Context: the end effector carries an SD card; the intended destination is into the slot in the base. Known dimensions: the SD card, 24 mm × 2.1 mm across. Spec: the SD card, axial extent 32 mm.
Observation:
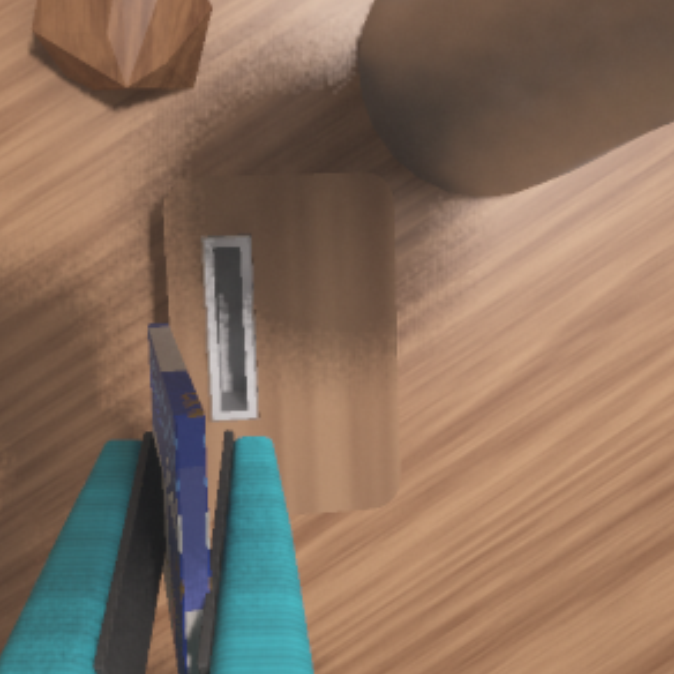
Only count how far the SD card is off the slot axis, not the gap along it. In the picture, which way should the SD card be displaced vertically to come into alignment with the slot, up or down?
Up

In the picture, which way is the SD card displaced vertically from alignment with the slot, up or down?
Down

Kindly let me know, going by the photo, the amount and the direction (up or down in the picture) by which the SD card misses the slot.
Down, 4 mm

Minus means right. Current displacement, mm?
7 mm

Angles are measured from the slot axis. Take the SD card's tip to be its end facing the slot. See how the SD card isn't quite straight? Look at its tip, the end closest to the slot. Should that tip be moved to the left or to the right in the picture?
Right

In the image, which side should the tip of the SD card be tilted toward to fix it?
Right

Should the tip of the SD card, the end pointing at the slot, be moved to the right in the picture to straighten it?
Yes

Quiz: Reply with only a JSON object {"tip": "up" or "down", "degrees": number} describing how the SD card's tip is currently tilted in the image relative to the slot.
{"tip": "up", "degrees": 1.8}

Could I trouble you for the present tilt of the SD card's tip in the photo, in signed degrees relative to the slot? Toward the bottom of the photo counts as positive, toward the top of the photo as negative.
-1.8°
